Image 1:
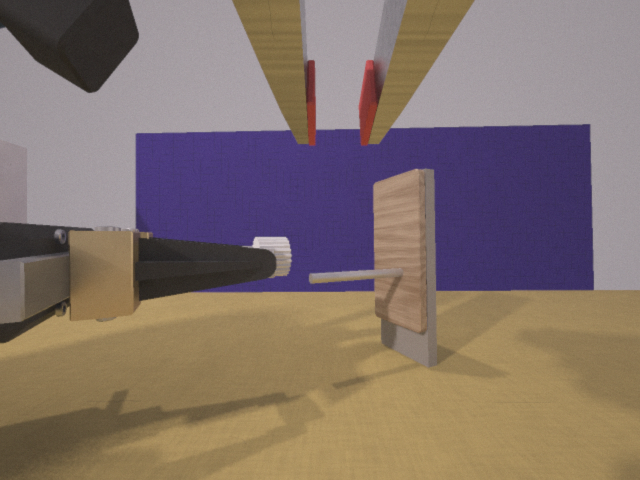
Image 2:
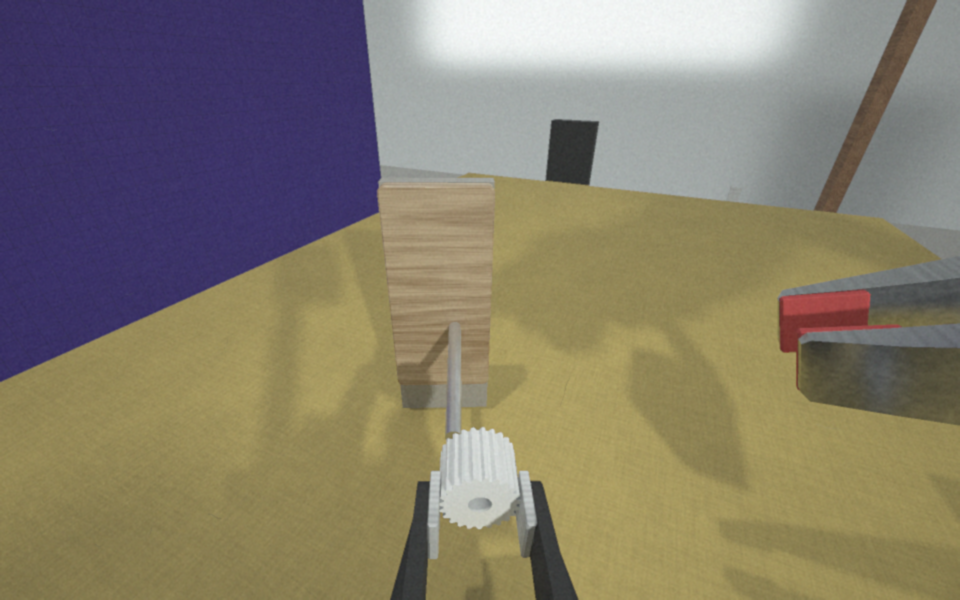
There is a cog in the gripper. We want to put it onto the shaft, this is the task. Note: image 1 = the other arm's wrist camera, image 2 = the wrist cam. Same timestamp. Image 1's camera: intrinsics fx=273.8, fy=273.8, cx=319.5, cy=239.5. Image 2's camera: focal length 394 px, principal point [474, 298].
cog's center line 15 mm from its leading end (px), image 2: [480, 503]
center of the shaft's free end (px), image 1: [310, 278]
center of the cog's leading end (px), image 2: [477, 453]
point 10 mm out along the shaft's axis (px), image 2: [452, 462]
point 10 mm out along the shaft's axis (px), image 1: [294, 279]
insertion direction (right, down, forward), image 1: [0.91, 0.00, 0.42]
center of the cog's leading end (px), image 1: [285, 256]
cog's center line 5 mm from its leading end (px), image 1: [275, 256]
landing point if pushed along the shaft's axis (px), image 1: [315, 255]
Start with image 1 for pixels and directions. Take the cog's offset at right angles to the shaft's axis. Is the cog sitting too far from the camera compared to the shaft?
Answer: No
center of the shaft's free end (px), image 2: [453, 437]
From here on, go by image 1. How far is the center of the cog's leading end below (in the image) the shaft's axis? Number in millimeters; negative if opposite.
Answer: -13.0
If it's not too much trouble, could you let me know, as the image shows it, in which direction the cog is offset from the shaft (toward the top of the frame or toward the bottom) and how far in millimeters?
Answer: Toward the top of the frame, 13.0 mm
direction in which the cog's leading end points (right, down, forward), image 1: [0.91, 0.00, 0.42]
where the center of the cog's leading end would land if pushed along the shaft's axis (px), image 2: [475, 406]
